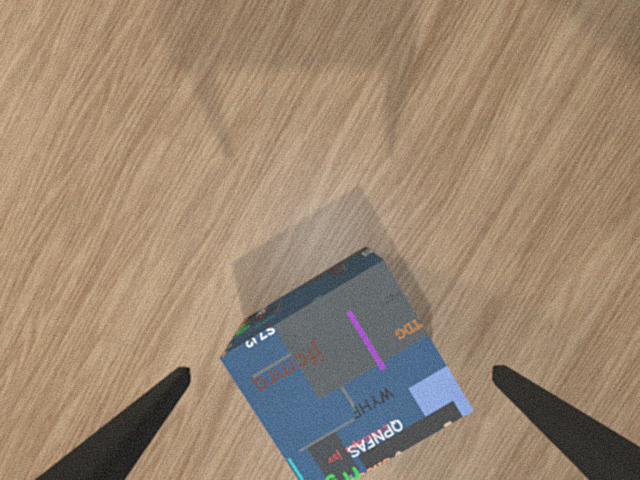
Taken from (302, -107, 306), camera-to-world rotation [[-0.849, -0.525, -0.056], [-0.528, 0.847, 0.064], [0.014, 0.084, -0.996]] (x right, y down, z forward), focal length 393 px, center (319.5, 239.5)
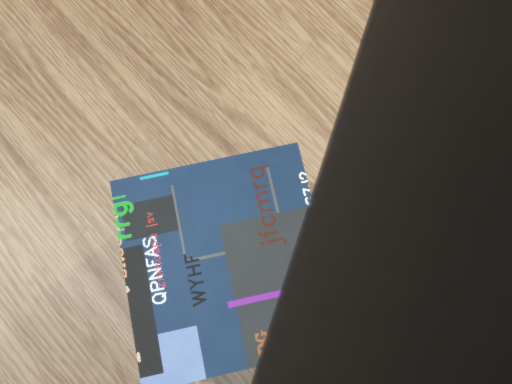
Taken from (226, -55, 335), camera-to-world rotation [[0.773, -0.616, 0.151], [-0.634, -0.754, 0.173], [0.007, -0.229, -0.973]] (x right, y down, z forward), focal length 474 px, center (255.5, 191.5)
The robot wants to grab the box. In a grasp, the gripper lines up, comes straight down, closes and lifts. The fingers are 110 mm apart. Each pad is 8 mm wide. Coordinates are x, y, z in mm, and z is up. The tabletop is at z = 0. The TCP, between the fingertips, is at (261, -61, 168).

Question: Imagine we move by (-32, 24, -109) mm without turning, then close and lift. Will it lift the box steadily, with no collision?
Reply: No

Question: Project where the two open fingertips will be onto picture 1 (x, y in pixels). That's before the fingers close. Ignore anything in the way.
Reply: (267, 358) and (436, 357)

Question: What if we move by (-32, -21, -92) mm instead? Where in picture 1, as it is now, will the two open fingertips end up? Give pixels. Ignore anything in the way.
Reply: (303, 307) and (486, 307)

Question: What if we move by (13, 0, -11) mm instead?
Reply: (169, 345) and (451, 344)

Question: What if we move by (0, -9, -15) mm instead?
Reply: (213, 341) and (487, 340)

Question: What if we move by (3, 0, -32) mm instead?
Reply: (206, 341) and (454, 339)

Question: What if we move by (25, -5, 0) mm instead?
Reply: (137, 329) and (443, 327)

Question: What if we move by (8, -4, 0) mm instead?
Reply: (176, 355) and (479, 353)

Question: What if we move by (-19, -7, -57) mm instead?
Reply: (266, 335) and (481, 334)

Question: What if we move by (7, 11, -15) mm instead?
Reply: (174, 372) and (446, 370)
